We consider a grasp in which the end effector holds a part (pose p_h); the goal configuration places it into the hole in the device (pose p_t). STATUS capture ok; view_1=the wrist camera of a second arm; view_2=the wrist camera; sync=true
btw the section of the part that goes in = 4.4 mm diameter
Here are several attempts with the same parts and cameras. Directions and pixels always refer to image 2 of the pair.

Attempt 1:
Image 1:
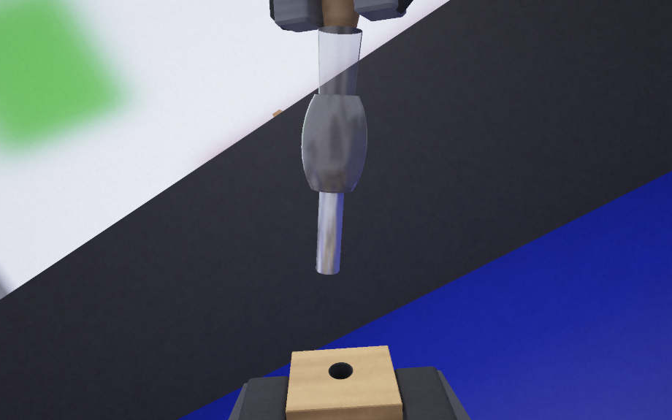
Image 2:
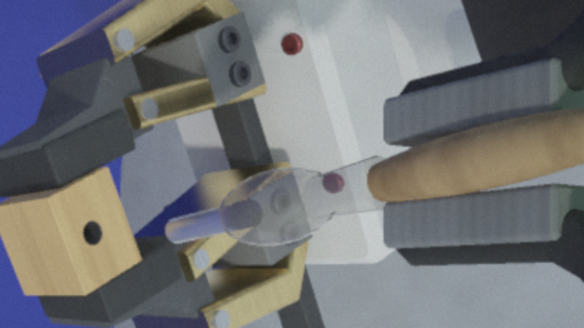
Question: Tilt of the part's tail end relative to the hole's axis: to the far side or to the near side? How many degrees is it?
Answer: Near side, 6°
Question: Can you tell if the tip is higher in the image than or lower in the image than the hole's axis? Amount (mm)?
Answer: Lower, 1 mm
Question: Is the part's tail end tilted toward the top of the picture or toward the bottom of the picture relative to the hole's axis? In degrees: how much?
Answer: Up, 5°
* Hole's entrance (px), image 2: [92, 233]
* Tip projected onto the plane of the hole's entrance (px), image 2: [92, 238]

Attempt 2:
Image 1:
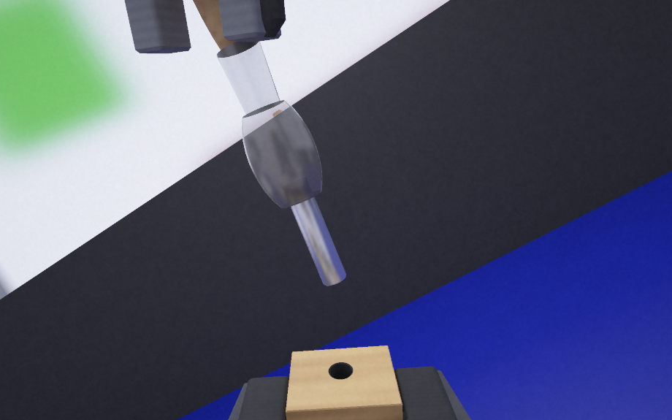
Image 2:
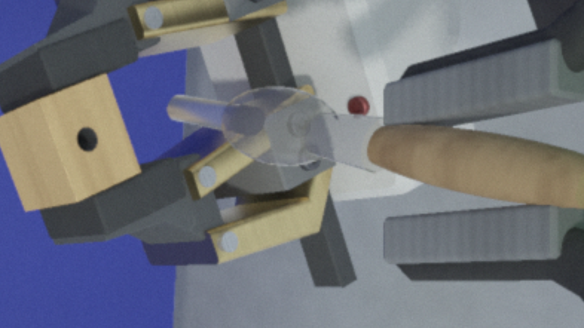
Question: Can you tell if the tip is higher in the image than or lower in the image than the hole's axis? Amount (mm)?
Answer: Higher, 1 mm
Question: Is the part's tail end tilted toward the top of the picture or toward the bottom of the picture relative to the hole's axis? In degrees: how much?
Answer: Down, 18°
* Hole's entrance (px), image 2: [87, 139]
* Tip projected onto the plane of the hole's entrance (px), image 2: [102, 131]

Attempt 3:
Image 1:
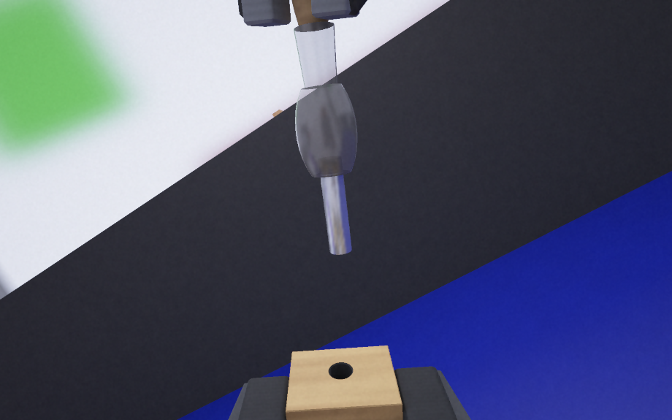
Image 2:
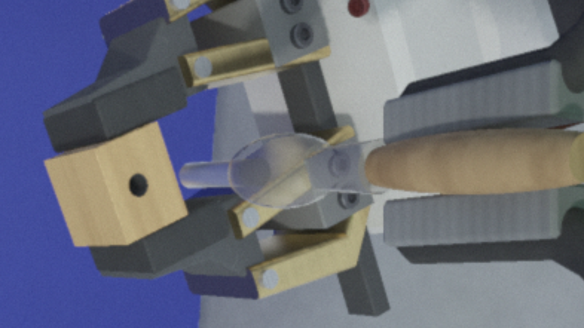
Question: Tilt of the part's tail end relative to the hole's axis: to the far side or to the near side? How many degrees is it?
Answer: Near side, 4°
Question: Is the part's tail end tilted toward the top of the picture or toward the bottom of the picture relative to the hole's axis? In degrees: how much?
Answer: Down, 4°
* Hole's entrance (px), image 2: [138, 185]
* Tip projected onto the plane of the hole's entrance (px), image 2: [113, 187]

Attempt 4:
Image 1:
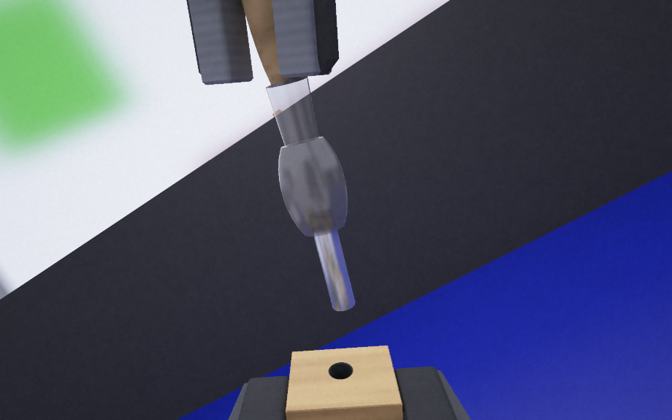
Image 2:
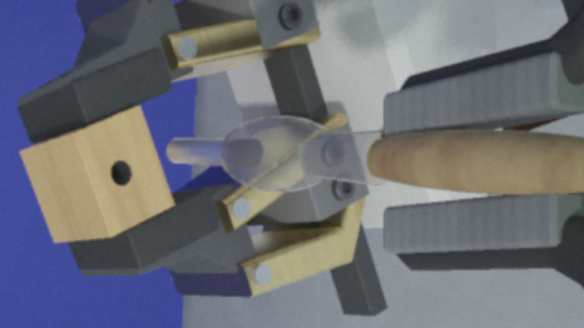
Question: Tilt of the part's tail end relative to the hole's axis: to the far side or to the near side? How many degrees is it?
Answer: Near side, 3°
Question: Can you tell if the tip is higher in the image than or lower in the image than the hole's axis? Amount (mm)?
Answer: Higher, 2 mm
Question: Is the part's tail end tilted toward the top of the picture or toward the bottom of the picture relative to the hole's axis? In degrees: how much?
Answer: Down, 10°
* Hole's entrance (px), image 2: [121, 173]
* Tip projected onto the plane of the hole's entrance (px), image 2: [122, 163]

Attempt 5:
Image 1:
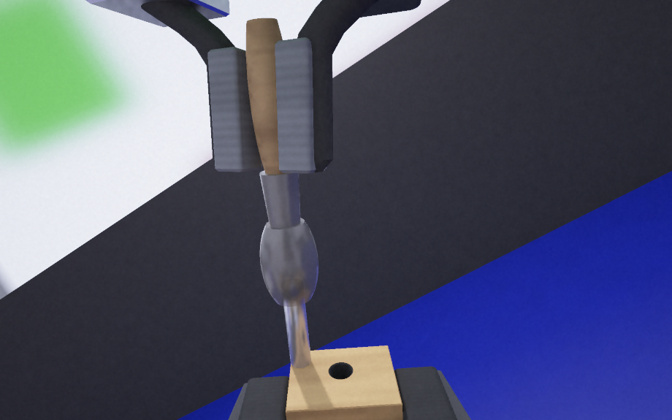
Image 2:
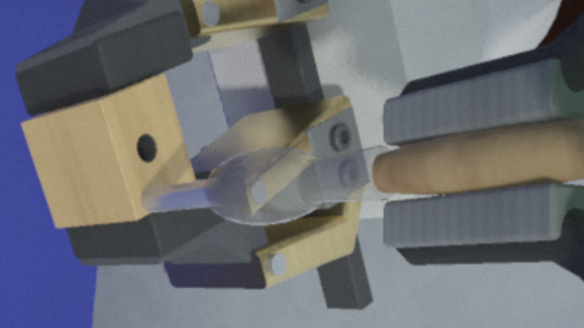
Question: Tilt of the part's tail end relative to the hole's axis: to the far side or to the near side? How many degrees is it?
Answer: Near side, 1°
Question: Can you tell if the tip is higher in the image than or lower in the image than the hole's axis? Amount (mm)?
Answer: Lower, 9 mm
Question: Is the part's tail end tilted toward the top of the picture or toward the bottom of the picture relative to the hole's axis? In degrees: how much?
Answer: 0°
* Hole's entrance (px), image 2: [146, 148]
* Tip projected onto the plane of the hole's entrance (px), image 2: [148, 200]
